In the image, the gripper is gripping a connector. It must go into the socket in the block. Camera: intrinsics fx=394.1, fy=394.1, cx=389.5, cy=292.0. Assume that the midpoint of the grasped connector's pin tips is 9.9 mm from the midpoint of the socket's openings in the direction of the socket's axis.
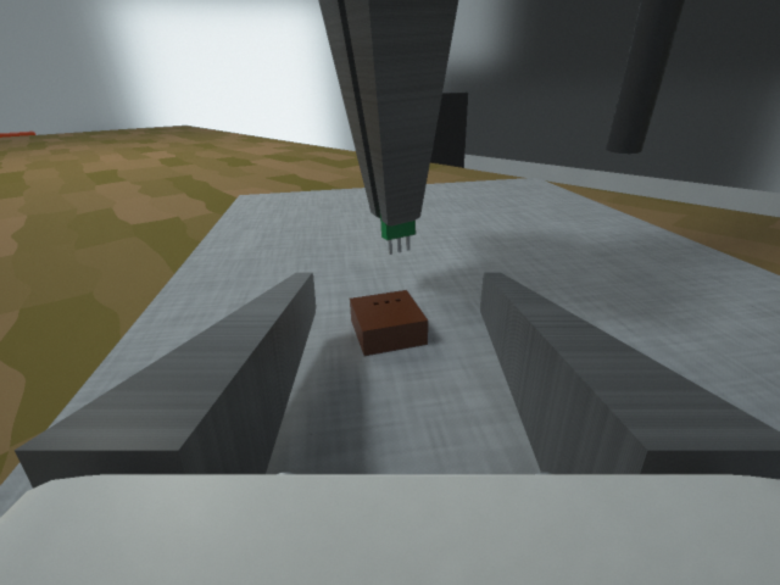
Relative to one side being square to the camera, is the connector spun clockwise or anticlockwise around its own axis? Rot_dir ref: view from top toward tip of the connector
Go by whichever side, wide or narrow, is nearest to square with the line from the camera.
Anticlockwise
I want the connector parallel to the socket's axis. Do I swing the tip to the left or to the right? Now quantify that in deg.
2° left
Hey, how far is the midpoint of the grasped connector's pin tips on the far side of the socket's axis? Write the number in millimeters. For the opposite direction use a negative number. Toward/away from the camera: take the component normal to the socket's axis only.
+34.4
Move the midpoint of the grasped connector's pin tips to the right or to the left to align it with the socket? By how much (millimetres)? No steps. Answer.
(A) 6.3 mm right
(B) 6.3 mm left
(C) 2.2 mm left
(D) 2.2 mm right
B
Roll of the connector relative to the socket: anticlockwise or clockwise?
Anticlockwise
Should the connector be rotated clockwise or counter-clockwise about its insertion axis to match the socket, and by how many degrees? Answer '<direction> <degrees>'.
clockwise 11
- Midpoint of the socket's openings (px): [387, 301]
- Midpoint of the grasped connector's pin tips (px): [399, 252]
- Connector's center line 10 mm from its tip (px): [398, 233]
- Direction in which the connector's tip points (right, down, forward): [0.05, 0.90, 0.43]
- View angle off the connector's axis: 70°
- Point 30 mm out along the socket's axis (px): [385, 237]
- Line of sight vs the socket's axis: 62°
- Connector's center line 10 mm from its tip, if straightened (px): [399, 233]
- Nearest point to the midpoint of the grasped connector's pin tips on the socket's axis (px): [386, 281]
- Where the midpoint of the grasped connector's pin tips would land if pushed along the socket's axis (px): [399, 269]
